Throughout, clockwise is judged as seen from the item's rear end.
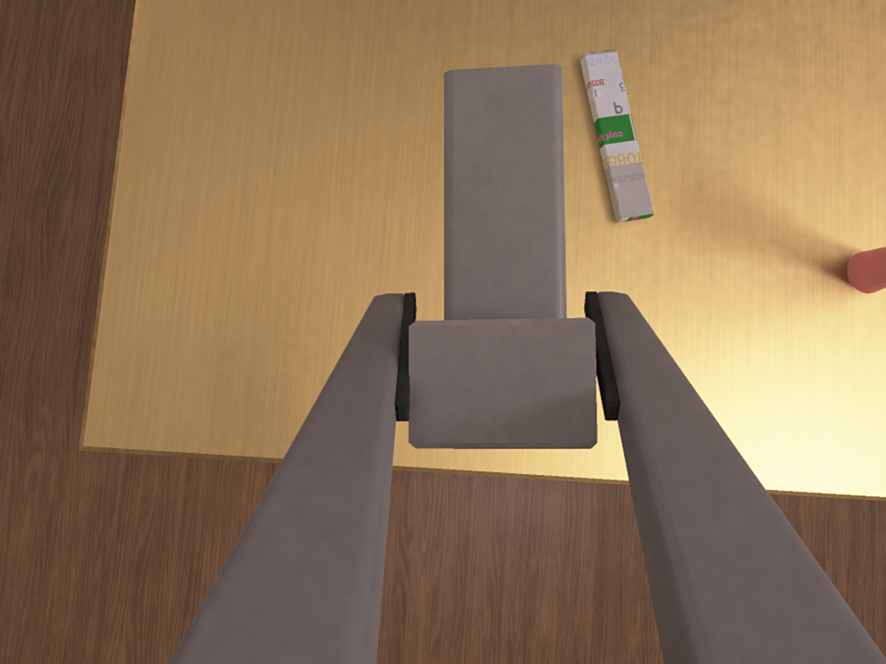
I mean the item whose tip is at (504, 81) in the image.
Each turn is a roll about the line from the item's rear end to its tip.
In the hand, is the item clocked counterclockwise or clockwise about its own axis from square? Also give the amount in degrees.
6° counterclockwise
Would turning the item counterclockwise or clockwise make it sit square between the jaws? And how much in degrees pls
6° clockwise
